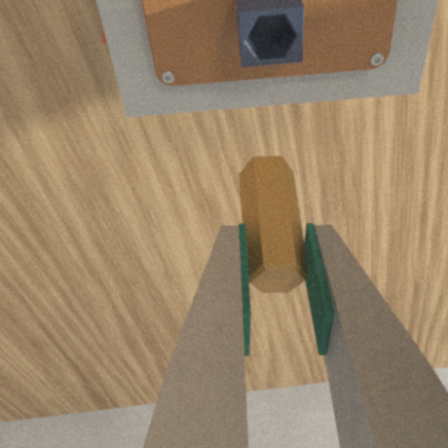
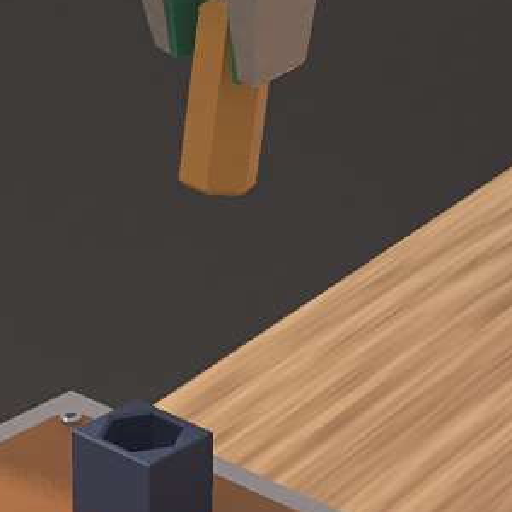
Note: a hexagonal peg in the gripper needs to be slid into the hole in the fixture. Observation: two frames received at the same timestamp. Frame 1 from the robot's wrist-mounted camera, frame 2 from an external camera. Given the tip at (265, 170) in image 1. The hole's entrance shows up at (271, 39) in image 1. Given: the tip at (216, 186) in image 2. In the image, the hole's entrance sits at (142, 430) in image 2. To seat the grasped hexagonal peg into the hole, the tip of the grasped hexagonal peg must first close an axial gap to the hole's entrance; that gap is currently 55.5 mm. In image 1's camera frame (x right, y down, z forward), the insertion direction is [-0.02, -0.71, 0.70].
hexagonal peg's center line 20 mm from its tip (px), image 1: (271, 221)
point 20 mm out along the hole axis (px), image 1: (276, 65)
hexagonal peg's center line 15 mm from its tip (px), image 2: (225, 118)
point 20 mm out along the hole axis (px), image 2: (142, 349)
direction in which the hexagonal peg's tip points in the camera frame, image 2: [-0.14, 0.94, 0.32]
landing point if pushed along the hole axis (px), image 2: (213, 414)
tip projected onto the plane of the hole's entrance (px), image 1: (255, 80)

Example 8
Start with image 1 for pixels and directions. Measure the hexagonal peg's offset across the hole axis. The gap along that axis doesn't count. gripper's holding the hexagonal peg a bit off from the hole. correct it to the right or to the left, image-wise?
to the right

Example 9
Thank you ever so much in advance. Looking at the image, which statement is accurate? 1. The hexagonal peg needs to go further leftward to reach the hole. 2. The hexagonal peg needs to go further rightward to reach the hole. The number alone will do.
2

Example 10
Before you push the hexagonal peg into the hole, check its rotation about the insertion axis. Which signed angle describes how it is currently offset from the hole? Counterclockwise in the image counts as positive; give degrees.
-4°

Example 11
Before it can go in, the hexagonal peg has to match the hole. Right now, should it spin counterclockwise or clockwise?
counterclockwise

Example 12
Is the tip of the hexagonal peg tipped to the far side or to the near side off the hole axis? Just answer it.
near side

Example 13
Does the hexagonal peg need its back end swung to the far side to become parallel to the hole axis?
no

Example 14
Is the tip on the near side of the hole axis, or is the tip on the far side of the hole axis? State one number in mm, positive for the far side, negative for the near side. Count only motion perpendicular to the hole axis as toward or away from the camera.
15.3

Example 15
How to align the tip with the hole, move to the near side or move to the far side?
near side

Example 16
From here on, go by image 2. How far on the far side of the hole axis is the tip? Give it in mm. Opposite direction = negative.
7.4

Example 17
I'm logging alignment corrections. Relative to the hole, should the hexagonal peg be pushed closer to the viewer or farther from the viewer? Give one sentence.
It should be pushed closer to the viewer.
